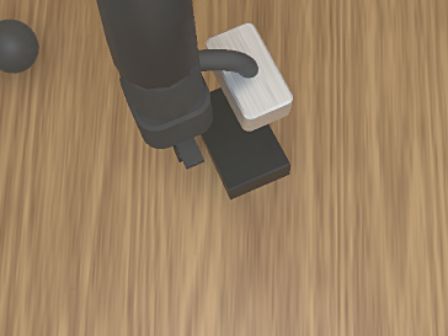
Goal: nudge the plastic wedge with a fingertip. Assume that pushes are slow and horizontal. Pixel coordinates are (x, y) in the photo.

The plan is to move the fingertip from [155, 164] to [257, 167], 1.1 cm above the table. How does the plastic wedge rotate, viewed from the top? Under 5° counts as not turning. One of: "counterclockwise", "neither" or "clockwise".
counterclockwise
